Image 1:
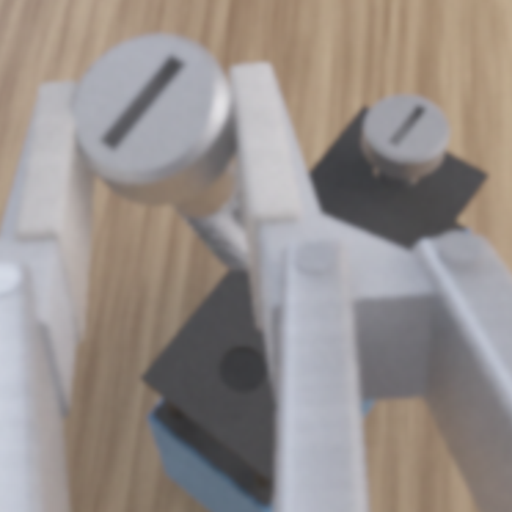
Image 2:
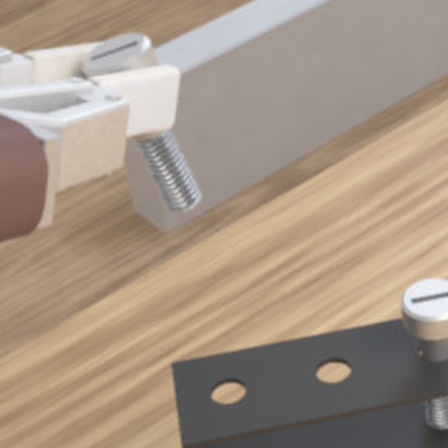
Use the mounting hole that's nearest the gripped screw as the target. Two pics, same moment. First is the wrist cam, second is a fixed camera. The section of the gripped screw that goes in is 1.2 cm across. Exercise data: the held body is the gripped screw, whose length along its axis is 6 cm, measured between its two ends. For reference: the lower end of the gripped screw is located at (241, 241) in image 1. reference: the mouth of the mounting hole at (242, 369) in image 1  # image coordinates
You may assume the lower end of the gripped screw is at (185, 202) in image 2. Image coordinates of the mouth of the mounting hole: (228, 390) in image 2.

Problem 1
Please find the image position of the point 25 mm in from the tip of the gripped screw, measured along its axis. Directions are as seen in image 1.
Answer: (208, 194)
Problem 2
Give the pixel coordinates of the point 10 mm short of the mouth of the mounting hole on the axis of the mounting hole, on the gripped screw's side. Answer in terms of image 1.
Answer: (242, 356)
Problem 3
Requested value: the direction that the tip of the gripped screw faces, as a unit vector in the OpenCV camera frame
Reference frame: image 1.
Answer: [0.34, 0.42, 0.84]
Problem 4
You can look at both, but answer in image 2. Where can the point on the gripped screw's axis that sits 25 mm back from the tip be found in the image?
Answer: (156, 141)
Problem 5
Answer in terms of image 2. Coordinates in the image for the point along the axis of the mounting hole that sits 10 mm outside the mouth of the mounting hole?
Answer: (224, 370)
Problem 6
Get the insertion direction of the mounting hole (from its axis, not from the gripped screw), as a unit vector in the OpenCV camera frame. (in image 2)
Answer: [0.08, 0.85, 0.52]
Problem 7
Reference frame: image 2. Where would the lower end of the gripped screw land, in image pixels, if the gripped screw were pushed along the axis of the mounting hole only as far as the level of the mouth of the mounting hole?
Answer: (220, 399)
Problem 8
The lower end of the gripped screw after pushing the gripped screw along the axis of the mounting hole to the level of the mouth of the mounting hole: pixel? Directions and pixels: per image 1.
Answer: (246, 385)
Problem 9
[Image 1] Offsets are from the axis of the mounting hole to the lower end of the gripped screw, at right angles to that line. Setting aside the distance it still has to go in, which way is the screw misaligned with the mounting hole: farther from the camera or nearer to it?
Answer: Nearer
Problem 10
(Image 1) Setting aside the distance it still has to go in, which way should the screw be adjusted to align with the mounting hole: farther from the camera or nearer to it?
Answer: Farther
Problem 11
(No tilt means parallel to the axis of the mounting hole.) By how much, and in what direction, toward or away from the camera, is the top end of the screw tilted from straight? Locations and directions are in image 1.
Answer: 7.0° toward the camera
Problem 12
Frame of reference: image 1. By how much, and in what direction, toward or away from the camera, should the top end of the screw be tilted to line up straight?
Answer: 7.0° away from the camera
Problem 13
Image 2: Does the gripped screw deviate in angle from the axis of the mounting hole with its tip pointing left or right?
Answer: right
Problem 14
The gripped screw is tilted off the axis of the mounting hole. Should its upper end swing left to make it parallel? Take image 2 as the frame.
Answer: no
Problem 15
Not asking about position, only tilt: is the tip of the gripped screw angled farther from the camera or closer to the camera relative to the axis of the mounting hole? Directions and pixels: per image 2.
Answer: closer
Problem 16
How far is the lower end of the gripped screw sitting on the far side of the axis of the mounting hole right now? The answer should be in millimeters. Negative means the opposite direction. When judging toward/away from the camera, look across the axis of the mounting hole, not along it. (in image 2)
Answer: -3.4
